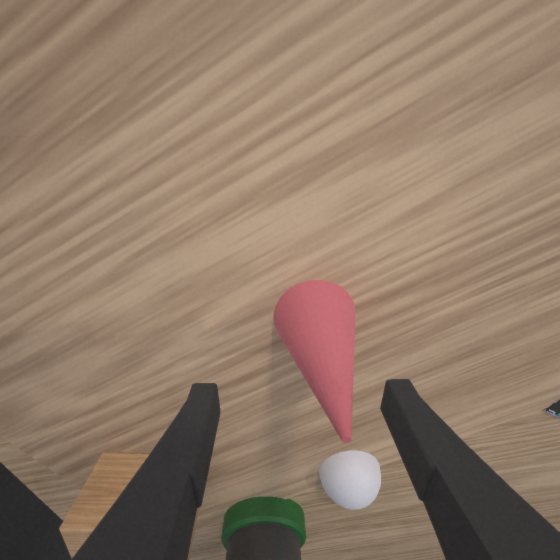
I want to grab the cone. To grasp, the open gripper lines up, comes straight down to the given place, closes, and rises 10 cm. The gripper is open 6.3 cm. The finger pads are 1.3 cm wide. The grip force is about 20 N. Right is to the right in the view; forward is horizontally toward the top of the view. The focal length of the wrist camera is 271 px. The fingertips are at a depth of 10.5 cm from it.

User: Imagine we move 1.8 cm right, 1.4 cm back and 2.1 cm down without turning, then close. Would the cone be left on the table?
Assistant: No

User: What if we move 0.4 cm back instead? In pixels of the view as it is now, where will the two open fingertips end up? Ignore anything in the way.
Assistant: (220, 405) and (380, 401)

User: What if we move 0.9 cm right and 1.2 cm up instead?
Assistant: (239, 426) and (421, 421)

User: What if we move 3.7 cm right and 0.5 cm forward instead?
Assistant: (316, 387) and (480, 383)

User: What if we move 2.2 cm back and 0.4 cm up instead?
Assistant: (222, 446) and (377, 442)
